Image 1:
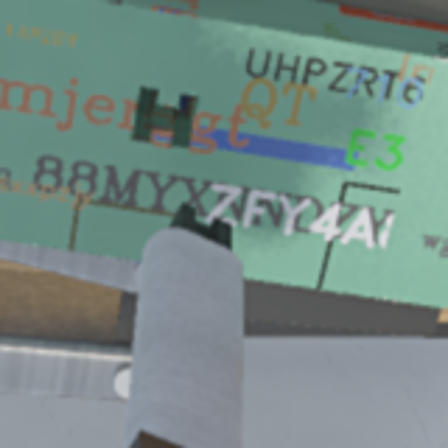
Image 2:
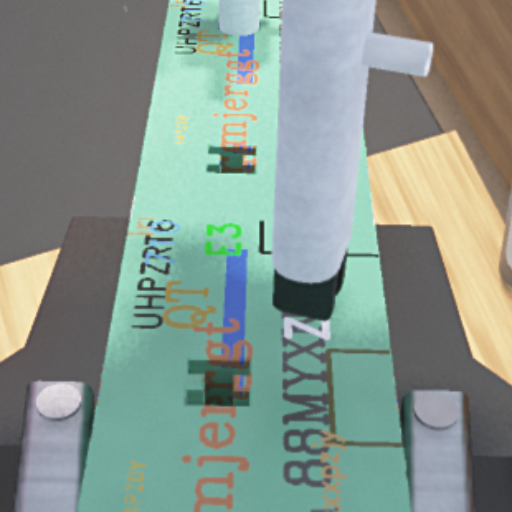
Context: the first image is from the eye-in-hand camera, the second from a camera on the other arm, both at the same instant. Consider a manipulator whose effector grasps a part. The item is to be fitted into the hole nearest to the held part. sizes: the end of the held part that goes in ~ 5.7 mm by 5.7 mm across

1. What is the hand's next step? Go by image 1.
Turn the part 16 degrees counterclockwise, as seen from its rear end. Shift the part 3 mm left and 9 mm closer to the camera. Then slide it straight in.
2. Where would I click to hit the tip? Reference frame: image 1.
(195, 229)
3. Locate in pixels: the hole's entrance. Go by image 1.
(164, 119)
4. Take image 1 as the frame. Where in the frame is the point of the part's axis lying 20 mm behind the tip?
(189, 334)
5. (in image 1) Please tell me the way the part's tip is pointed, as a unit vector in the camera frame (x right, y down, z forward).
[0.01, -0.61, 0.79]
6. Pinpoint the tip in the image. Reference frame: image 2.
(308, 300)
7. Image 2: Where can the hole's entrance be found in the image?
(218, 380)
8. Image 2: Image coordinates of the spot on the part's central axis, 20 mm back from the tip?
(321, 128)
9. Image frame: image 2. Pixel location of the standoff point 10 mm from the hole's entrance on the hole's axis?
(218, 303)
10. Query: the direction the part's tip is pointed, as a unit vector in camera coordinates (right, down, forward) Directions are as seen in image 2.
[-0.03, 0.78, 0.63]
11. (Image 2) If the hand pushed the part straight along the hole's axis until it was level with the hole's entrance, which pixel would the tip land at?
(304, 349)
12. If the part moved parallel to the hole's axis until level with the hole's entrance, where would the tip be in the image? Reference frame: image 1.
(195, 198)
